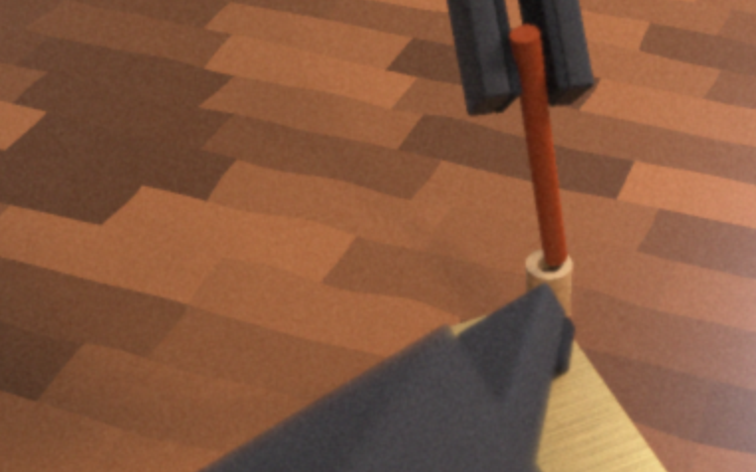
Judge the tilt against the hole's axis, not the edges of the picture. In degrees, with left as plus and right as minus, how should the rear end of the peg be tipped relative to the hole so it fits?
-7°
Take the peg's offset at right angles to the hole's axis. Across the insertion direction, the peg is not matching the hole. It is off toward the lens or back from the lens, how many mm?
Toward the lens, 3 mm.
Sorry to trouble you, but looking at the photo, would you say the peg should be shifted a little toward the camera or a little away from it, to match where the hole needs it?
away
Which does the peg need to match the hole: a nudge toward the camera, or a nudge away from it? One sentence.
It needs a nudge away from the camera.
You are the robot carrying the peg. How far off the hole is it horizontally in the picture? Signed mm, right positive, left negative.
+2 mm
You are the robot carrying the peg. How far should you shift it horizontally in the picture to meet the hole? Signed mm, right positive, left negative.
-2 mm
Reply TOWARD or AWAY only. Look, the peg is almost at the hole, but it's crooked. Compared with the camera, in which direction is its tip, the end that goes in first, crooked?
AWAY
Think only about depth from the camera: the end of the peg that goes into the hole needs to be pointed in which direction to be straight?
Toward the camera
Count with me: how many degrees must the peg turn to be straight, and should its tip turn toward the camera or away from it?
5 degrees, toward the camera.
